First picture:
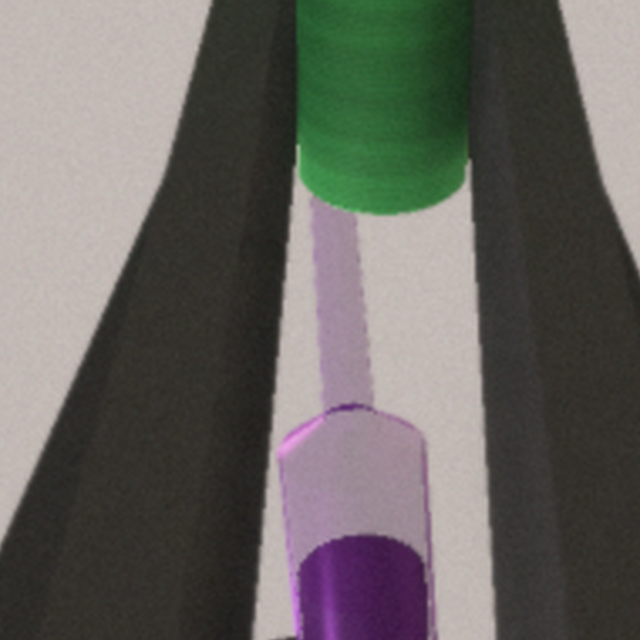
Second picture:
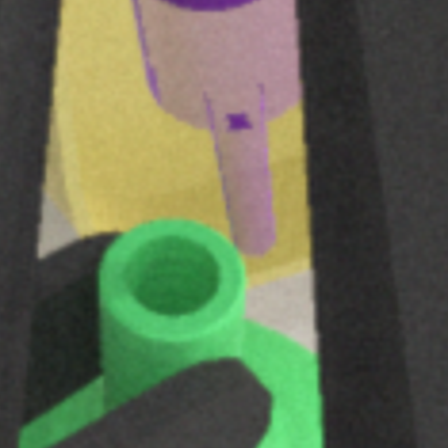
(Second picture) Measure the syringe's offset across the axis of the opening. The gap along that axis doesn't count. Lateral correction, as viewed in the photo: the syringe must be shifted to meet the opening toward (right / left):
Left
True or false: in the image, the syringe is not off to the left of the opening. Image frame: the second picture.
True
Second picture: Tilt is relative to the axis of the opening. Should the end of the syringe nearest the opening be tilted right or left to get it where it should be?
left
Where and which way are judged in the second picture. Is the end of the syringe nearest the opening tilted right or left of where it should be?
right
